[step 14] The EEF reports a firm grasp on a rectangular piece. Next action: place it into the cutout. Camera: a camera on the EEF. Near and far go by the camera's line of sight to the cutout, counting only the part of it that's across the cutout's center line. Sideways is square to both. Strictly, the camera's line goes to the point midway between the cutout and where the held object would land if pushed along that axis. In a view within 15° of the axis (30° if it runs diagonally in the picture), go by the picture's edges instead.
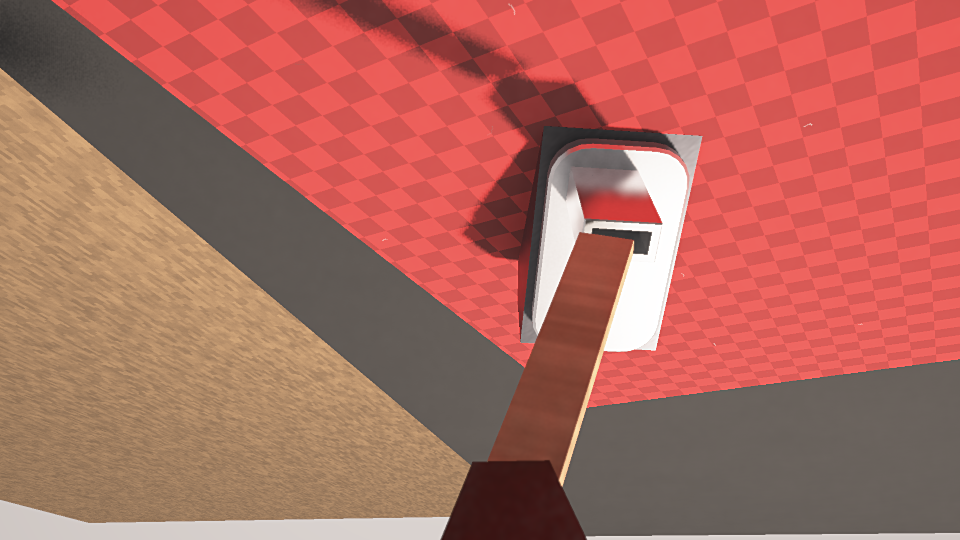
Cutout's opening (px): [620, 241]
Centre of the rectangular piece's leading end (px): [606, 243]
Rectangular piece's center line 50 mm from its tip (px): [553, 393]
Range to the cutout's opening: 19.5 cm
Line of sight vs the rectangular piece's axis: 40 deg
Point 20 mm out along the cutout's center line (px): [633, 280]
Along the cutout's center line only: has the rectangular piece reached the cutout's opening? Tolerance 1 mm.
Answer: No
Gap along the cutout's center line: 6.1 mm
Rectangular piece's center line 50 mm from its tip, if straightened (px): [642, 365]
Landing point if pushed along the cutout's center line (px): [602, 232]
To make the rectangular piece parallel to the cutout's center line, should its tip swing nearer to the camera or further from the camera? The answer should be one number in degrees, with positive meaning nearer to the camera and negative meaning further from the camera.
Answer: -5
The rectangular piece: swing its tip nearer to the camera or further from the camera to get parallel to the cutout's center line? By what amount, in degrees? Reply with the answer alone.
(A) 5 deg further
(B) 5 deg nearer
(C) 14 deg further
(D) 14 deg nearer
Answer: A
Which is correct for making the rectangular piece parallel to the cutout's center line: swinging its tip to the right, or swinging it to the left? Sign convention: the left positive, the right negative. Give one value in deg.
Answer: 22
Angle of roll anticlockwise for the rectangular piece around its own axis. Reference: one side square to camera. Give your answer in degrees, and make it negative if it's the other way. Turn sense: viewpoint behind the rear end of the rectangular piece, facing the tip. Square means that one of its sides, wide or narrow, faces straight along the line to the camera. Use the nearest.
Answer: 13
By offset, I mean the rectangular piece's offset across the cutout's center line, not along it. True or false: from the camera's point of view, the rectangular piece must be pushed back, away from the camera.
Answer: True
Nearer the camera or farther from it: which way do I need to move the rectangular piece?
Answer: Farther from it.
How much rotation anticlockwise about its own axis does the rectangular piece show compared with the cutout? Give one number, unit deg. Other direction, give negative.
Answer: 6
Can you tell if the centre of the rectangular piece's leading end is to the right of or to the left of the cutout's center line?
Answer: Left
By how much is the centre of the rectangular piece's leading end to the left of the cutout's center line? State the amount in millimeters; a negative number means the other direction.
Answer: 3.6
